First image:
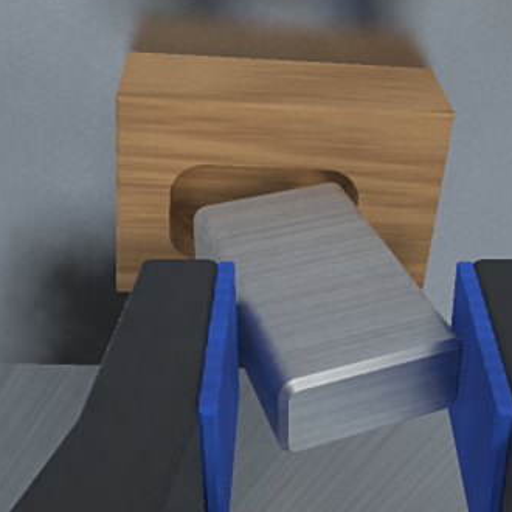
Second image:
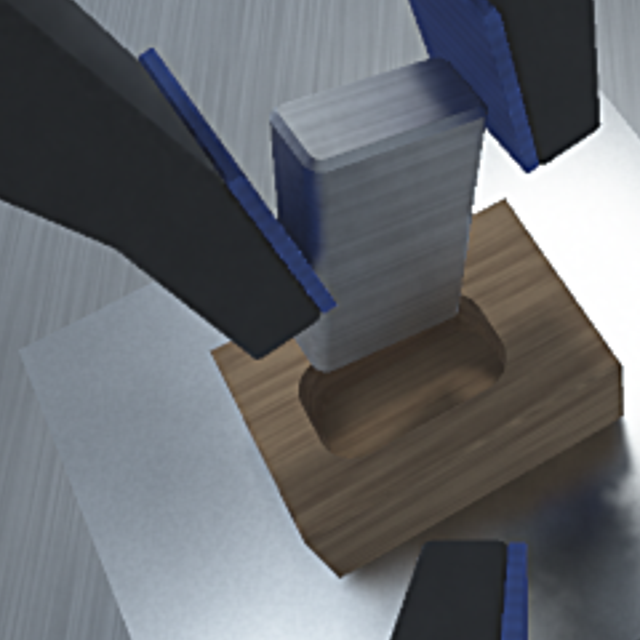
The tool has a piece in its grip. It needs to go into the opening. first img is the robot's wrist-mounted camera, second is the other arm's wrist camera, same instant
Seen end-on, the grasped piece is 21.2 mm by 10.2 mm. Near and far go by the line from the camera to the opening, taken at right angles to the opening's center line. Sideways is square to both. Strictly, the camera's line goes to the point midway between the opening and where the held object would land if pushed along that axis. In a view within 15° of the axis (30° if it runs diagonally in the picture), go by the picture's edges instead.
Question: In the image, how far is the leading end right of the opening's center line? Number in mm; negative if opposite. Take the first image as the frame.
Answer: 0.6

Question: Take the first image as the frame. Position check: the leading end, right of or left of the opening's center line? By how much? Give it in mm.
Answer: right, 0.6 mm

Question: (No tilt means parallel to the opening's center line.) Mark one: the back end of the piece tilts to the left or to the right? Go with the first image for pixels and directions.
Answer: right

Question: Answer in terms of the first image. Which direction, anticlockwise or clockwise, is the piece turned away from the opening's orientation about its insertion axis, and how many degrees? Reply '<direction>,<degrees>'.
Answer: anticlockwise,5

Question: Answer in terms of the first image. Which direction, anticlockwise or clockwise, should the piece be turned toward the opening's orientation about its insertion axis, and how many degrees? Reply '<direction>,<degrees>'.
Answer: clockwise,5

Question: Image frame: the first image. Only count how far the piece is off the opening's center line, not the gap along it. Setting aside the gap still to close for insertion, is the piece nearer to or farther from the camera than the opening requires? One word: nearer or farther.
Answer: nearer

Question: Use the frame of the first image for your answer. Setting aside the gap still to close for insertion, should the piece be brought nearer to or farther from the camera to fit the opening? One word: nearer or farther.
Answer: farther

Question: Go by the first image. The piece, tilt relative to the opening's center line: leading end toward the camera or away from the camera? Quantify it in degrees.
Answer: toward, 2°
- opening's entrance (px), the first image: (263, 216)
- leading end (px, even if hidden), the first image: (267, 222)
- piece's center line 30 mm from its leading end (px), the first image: (354, 364)
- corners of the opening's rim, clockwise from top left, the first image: (170, 162), (362, 171), (349, 265), (168, 259)
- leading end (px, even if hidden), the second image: (374, 319)
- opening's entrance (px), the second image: (402, 372)
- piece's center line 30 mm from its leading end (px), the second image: (380, 147)
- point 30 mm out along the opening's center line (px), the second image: (343, 250)
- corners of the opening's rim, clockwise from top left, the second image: (286, 375), (463, 281), (520, 370), (336, 472)
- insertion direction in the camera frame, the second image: [0.08, 0.42, 0.90]
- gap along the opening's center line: 8.4 mm
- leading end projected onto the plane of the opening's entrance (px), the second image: (388, 349)
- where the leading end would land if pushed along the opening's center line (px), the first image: (265, 191)

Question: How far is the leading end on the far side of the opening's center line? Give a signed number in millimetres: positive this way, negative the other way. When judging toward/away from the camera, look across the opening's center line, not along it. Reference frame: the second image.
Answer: 4.3

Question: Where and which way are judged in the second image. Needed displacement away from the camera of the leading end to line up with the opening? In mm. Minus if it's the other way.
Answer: -4.3
